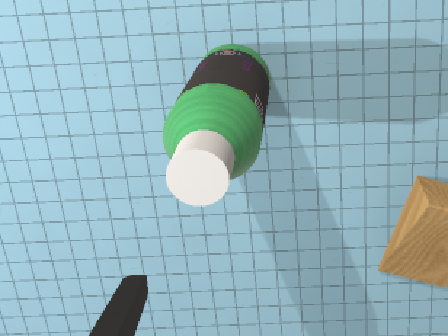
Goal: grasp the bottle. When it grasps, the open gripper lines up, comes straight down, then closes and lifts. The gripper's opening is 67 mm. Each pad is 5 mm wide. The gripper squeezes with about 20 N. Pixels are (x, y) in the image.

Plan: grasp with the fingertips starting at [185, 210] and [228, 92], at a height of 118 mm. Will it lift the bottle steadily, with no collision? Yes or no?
Yes
